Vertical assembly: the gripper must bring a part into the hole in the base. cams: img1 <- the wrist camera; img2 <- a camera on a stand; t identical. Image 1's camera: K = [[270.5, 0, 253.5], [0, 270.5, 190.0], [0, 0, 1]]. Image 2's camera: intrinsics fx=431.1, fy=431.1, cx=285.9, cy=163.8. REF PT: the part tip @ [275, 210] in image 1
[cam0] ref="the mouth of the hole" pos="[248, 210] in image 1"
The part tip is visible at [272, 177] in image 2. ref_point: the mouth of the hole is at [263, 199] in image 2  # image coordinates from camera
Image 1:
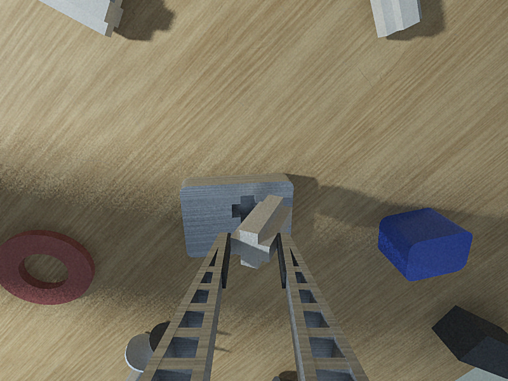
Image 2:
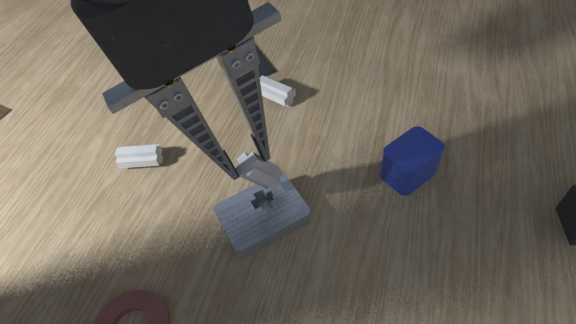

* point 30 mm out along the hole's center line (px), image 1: [256, 240]
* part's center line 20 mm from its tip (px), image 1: [261, 231]
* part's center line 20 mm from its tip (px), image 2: [257, 170]
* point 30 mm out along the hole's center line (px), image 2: [257, 176]
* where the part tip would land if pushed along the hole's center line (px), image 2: [274, 187]
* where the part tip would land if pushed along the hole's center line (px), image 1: [270, 200]
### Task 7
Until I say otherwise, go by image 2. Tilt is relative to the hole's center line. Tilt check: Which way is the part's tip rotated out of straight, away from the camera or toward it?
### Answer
The tip is rotated 12° away from the camera.
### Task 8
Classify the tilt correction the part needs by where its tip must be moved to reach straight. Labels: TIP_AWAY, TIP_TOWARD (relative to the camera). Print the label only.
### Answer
TIP_TOWARD
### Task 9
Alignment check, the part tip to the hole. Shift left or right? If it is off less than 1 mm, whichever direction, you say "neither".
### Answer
left
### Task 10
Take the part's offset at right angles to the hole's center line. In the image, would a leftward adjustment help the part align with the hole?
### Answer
Yes
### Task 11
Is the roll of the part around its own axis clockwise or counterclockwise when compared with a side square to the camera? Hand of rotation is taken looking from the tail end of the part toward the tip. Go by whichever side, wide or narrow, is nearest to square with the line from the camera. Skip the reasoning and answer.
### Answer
clockwise
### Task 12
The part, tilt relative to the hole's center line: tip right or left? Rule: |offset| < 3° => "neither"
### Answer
right
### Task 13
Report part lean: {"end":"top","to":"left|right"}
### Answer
{"end":"top","to":"left"}
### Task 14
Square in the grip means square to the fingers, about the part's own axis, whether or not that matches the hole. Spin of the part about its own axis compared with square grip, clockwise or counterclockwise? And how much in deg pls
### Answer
0°
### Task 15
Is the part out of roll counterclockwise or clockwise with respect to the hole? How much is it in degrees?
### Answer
0°
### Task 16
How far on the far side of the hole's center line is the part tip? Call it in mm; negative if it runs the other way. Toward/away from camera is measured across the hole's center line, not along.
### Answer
9.0
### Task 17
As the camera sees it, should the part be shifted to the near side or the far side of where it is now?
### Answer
the near side
